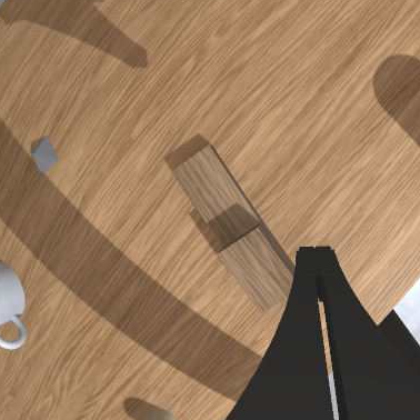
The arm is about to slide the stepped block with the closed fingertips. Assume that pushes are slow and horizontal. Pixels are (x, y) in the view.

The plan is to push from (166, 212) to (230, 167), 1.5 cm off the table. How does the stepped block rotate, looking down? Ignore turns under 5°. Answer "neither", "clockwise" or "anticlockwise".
clockwise
